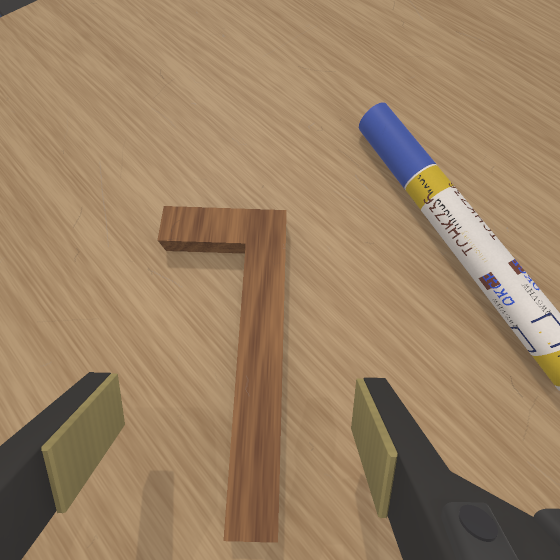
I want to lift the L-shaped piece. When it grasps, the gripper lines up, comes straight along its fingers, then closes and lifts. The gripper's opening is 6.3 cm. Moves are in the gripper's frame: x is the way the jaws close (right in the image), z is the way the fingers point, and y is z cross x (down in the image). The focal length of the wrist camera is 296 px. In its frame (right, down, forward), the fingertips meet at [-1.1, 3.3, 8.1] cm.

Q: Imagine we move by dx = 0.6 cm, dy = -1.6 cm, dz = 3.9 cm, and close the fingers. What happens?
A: It's held firmly, and lifts cleanly.

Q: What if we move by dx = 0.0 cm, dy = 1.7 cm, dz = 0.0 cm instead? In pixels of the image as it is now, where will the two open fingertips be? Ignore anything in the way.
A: [129, 449] and [347, 453]

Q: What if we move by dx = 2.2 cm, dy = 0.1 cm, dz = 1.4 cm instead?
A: [215, 373] and [411, 377]
